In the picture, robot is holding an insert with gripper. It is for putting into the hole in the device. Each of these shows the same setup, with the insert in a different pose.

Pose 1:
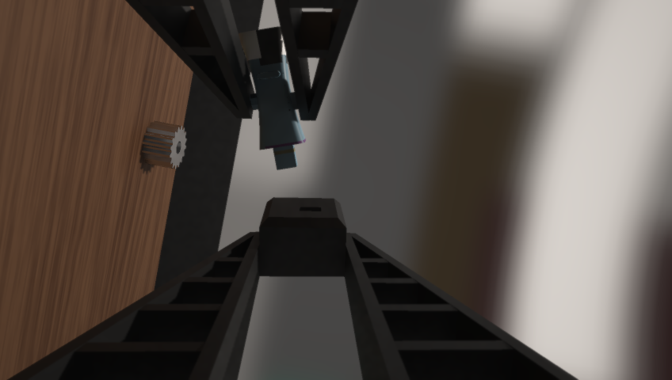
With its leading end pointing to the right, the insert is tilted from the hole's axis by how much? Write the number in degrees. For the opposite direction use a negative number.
11
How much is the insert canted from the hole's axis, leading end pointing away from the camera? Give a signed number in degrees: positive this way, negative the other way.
-4
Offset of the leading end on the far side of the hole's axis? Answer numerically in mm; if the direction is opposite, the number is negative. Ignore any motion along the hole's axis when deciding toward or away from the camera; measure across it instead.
-2
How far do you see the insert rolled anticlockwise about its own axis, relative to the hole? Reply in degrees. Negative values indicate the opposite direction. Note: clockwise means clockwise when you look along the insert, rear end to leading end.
-3
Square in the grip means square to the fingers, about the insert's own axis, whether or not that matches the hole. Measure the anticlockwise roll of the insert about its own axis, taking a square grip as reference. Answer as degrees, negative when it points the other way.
4
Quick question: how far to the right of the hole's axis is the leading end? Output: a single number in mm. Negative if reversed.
-6
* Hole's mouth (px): (310, 209)

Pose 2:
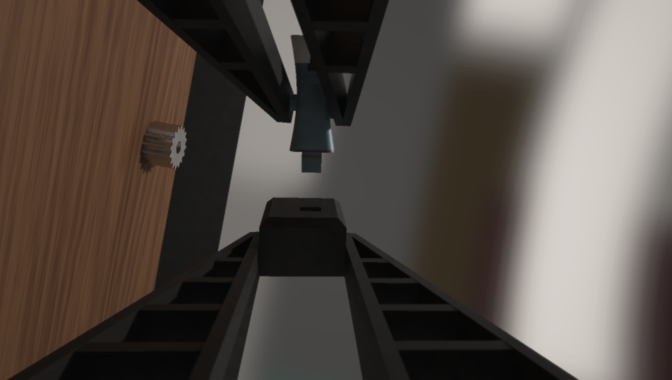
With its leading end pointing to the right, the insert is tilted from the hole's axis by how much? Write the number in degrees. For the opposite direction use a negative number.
0
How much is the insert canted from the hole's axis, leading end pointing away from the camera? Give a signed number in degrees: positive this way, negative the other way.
0
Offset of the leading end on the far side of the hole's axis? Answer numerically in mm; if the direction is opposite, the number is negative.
0
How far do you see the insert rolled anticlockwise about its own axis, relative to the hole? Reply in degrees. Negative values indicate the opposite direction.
0
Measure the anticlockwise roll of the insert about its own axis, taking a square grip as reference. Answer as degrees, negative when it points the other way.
15
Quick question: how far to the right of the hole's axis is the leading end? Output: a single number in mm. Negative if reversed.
0
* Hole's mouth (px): (310, 209)

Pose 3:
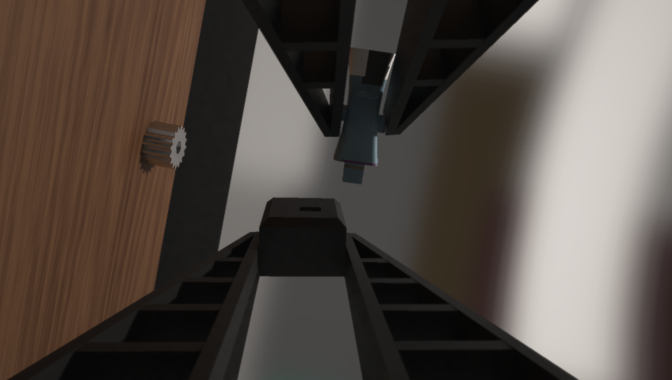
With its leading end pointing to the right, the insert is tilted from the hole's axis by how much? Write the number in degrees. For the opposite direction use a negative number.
-6
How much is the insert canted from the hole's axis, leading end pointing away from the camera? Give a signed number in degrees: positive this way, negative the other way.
0
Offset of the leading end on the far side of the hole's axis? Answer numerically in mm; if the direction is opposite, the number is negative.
1
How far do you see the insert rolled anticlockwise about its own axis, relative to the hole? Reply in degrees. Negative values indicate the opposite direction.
-3
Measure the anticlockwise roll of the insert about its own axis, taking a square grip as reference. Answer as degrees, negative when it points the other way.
-3
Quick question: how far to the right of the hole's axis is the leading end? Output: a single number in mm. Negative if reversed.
11
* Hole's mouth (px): (310, 209)
